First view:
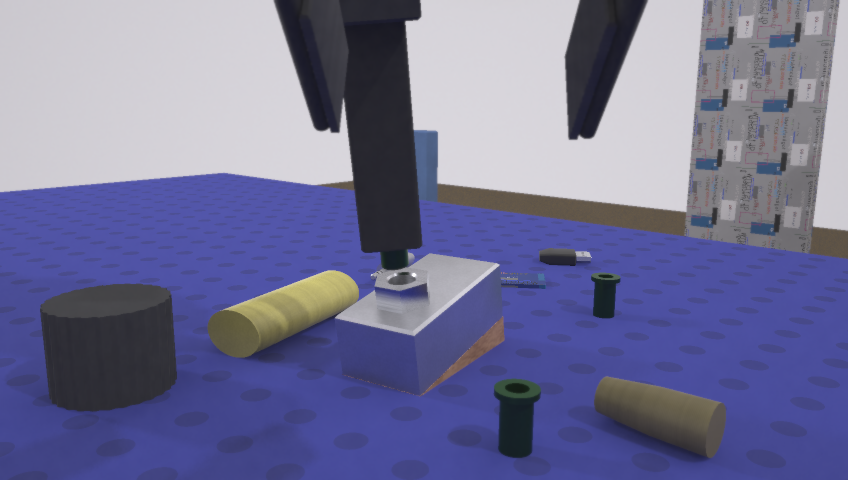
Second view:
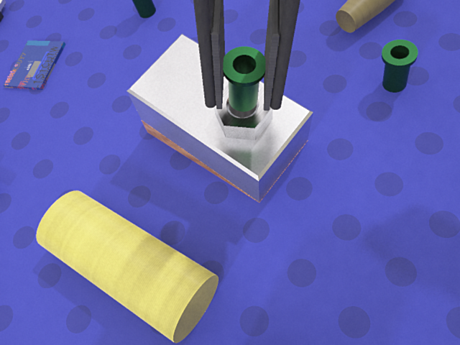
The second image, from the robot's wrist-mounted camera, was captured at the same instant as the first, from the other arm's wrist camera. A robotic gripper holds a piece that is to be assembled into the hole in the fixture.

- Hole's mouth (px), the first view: (401, 278)
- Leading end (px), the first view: (395, 264)
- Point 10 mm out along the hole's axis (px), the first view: (398, 252)
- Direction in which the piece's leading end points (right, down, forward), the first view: [0.06, 0.92, 0.39]
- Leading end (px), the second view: (243, 99)
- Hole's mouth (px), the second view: (242, 103)
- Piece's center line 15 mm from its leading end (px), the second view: (244, 72)
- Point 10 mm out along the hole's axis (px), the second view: (241, 87)
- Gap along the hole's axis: 0.0060 m
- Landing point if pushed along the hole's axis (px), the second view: (243, 108)
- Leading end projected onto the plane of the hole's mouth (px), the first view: (396, 279)

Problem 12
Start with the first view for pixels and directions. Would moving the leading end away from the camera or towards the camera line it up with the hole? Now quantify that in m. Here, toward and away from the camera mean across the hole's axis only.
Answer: Away, 0.0005 m

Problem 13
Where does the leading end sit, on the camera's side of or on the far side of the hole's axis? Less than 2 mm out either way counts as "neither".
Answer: neither

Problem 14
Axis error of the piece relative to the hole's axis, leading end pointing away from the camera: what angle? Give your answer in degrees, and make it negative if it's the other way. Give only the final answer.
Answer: 4

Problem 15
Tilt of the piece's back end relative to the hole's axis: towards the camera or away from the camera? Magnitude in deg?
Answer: Towards, 4°

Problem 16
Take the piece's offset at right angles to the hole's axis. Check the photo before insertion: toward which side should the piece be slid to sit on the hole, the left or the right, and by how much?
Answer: The right, 1.8 mm

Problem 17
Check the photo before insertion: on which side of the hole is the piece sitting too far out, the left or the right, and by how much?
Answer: The left, 1.8 mm
